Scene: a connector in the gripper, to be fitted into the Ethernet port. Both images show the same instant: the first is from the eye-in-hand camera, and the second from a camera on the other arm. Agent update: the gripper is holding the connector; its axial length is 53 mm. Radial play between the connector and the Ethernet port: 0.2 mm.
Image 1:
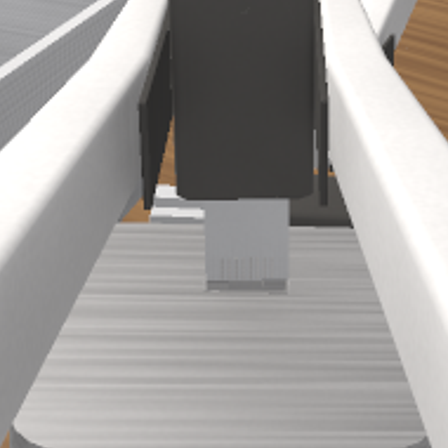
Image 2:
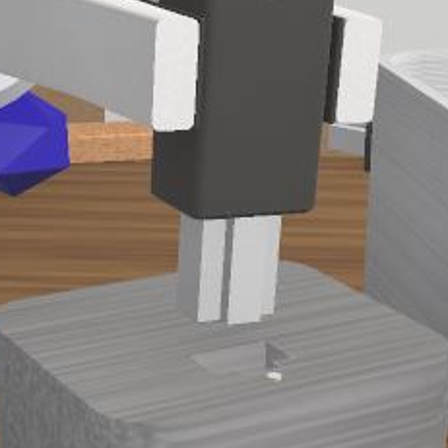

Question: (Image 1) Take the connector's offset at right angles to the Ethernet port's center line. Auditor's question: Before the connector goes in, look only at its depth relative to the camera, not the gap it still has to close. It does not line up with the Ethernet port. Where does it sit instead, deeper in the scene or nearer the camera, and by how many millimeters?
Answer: Nearer the camera, 4.9 mm
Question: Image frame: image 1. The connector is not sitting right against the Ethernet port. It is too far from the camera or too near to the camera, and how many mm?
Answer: Too near to the camera, by 4.9 mm.
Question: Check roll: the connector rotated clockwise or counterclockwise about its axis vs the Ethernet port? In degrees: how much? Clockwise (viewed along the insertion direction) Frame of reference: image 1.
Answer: clockwise, 1.8°
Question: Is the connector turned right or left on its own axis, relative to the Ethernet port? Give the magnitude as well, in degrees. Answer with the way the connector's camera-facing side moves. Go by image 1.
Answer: left, 1.8°
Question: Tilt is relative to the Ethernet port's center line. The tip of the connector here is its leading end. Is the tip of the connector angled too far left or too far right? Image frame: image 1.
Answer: Too far right
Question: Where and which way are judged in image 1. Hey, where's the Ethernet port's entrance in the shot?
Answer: (247, 277)
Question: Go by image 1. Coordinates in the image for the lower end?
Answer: (248, 268)
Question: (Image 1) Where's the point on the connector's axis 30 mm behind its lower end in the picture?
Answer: (245, 77)
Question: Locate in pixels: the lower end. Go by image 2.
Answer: (224, 312)
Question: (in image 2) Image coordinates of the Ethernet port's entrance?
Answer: (241, 357)
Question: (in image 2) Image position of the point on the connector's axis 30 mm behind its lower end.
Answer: (239, 87)
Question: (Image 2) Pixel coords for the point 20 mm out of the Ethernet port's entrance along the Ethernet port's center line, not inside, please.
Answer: (243, 212)
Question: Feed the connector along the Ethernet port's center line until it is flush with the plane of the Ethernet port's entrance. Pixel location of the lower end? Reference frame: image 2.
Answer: (224, 345)
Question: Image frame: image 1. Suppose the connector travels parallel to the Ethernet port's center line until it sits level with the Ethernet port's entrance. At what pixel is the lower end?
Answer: (246, 297)
